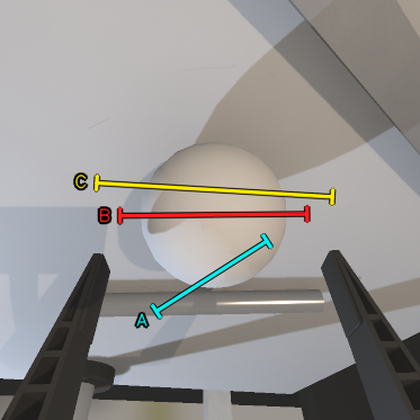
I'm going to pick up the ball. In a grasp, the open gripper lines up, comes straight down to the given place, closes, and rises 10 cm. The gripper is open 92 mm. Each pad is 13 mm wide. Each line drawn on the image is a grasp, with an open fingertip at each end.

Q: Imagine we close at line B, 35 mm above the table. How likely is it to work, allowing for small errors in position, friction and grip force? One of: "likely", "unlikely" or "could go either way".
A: likely
